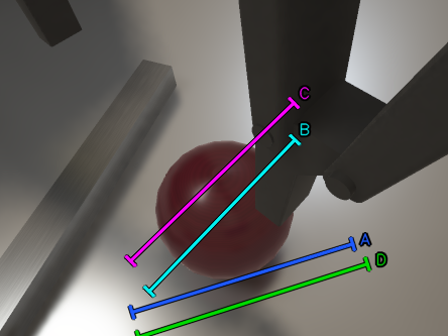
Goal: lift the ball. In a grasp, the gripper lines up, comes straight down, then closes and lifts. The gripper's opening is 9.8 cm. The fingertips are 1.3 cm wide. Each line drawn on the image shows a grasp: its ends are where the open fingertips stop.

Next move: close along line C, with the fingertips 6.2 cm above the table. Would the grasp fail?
Yes
